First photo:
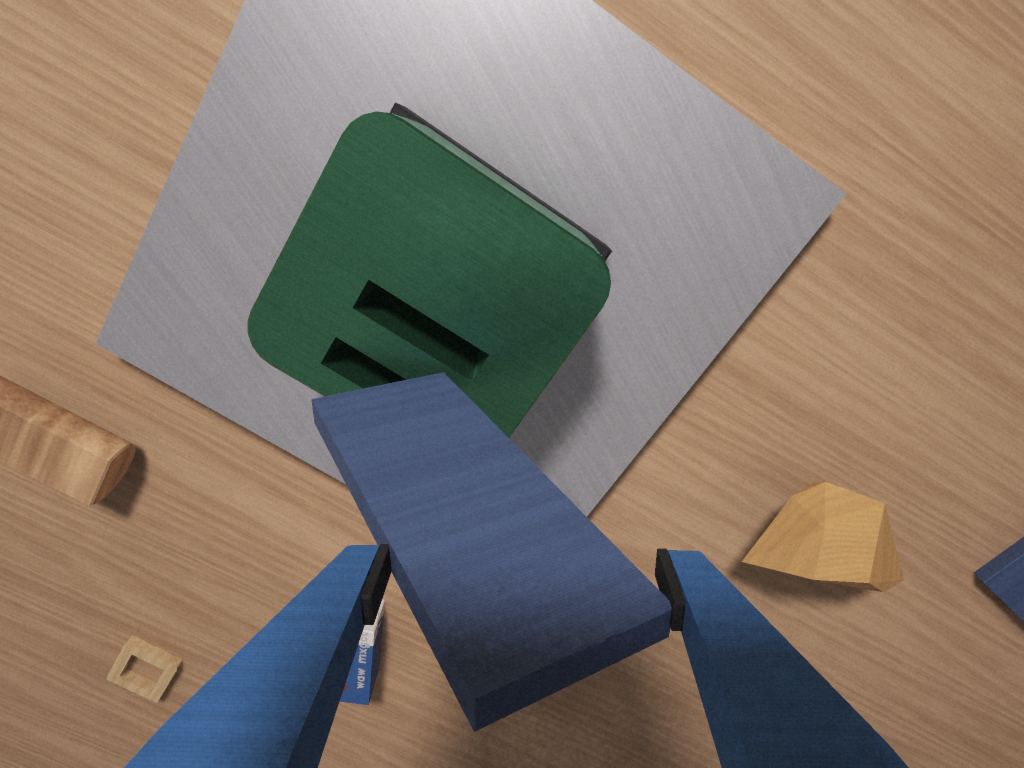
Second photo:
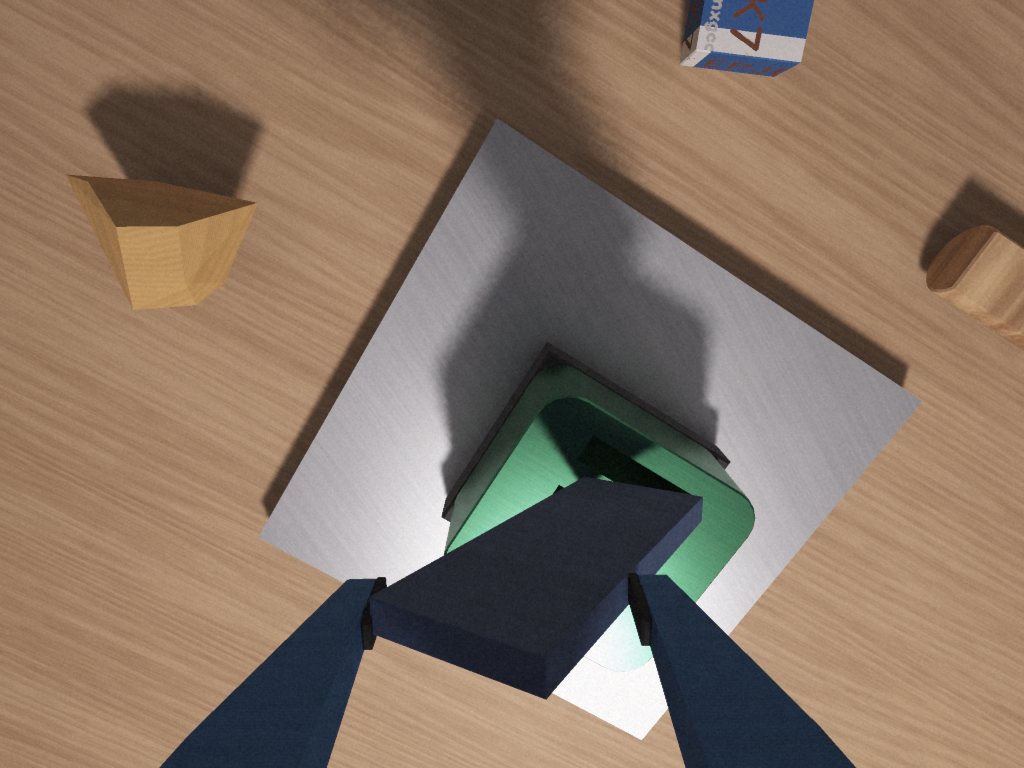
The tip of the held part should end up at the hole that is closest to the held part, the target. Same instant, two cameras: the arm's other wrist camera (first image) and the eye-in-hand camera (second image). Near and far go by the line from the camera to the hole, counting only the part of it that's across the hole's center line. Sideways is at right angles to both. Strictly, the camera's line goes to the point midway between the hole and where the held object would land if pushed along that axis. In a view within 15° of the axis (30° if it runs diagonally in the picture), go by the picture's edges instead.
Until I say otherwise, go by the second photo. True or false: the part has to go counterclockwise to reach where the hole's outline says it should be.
False.

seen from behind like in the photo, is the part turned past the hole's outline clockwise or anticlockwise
anticlockwise

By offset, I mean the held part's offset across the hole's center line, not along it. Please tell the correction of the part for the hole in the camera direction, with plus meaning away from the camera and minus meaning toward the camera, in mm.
-0.7 mm

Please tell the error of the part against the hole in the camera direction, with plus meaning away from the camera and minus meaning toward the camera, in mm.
+0.7 mm

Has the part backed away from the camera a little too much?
Yes

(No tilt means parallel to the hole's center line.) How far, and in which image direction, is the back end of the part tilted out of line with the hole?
24° to the left

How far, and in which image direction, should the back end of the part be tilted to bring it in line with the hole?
24° to the right

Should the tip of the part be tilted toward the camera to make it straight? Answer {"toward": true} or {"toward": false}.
{"toward": true}

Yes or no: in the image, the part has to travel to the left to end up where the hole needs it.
No
